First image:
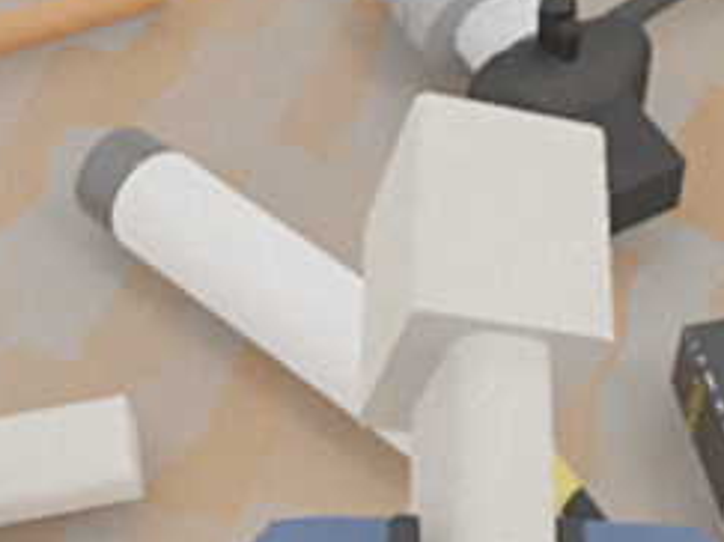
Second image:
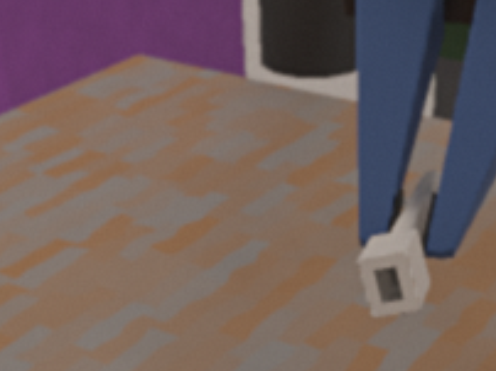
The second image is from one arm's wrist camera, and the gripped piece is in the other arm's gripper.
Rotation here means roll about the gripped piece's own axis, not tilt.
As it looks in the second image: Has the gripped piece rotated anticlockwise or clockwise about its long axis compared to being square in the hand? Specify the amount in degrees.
anticlockwise, 17°
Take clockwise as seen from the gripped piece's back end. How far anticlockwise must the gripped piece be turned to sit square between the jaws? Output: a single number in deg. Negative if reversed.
17
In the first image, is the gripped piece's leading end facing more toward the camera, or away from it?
away
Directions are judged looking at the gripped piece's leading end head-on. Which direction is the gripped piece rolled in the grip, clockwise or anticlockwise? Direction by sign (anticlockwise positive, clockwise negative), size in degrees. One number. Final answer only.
17
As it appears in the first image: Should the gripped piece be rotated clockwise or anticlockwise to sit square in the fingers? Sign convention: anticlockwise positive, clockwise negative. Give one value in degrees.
17
